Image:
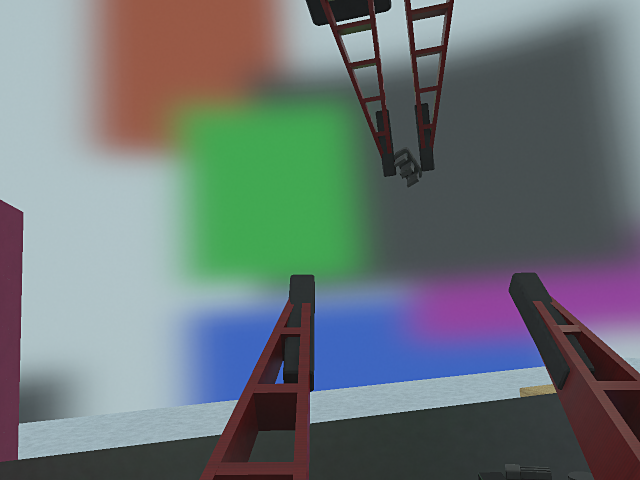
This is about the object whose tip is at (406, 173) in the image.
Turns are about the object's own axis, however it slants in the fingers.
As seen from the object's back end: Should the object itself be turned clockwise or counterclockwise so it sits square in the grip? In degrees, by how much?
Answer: 24 degrees counterclockwise
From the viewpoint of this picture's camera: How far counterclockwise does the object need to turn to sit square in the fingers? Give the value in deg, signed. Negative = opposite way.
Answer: -24
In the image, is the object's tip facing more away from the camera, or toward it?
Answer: toward
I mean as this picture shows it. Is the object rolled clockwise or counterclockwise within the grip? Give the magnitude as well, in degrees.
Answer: 24 degrees counterclockwise
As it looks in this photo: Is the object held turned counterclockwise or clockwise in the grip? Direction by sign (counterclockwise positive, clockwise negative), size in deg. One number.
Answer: 24
